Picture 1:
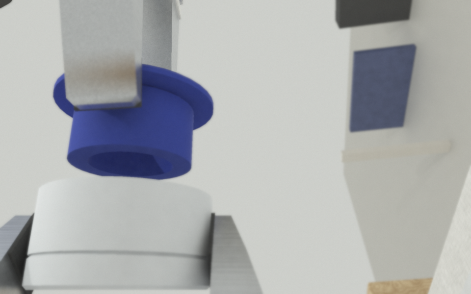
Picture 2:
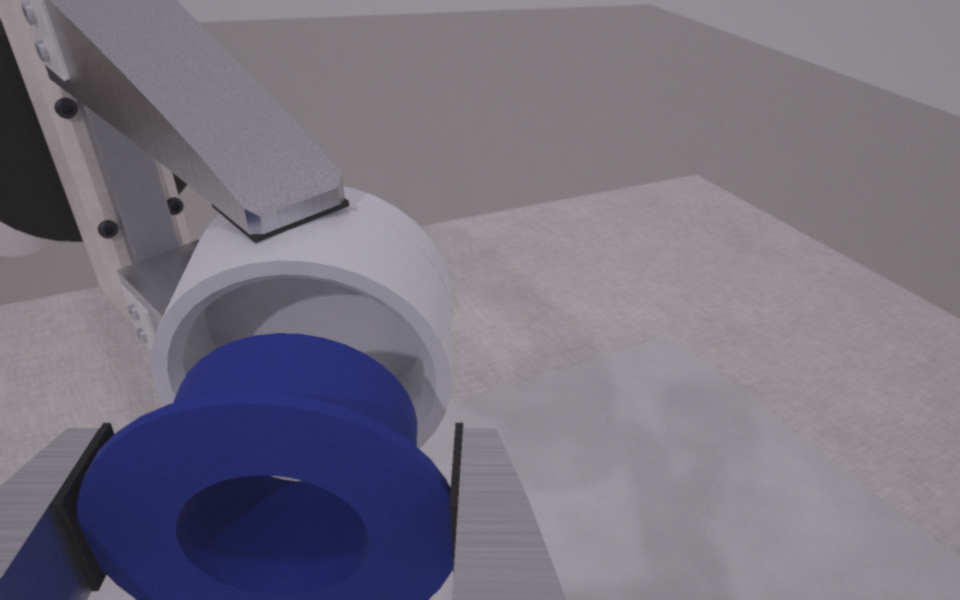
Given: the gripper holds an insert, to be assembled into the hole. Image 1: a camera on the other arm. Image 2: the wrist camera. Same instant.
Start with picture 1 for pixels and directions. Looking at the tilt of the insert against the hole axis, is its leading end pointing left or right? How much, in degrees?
0°
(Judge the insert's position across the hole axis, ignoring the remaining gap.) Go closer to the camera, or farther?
Closer.
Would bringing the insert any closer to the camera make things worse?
No
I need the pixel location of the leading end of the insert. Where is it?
[131, 165]
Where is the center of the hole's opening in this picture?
[129, 198]
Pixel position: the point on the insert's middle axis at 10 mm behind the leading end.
[134, 135]
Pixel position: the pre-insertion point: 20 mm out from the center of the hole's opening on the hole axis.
[135, 137]
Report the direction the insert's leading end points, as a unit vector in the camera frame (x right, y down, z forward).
[0.00, 0.94, -0.34]
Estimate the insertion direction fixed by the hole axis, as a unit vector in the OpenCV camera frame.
[0.00, 0.94, -0.34]
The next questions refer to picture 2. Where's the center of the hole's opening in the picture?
[303, 383]
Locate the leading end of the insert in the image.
[298, 426]
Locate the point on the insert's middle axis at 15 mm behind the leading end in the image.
[282, 501]
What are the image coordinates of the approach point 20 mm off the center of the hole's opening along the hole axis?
[284, 473]
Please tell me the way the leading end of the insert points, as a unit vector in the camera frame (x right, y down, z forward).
[-0.03, -0.59, 0.81]
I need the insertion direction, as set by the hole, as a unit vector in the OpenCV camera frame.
[-0.03, -0.59, 0.81]
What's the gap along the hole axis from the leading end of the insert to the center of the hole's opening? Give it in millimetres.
11.0 mm
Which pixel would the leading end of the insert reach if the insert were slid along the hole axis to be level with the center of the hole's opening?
[308, 379]
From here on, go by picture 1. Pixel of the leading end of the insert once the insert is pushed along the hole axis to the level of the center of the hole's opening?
[128, 199]
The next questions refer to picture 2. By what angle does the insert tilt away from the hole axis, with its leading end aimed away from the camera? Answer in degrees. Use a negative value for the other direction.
0
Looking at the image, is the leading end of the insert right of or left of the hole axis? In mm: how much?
0.6 mm right
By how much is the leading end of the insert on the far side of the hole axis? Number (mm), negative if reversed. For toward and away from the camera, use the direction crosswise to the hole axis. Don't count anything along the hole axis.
-1.0
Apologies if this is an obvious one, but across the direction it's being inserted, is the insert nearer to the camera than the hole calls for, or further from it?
nearer
